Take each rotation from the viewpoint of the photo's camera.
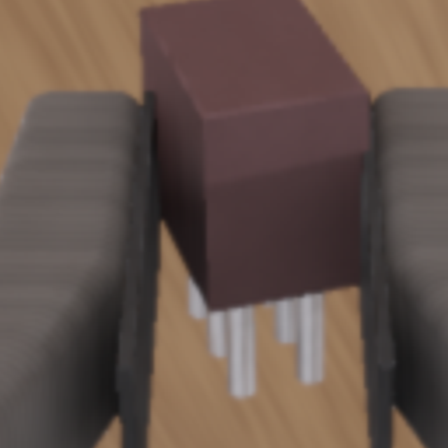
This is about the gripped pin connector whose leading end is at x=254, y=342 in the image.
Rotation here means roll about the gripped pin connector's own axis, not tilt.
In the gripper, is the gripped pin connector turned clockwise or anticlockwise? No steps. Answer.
anticlockwise

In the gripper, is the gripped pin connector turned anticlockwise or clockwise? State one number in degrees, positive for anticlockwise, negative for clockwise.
17
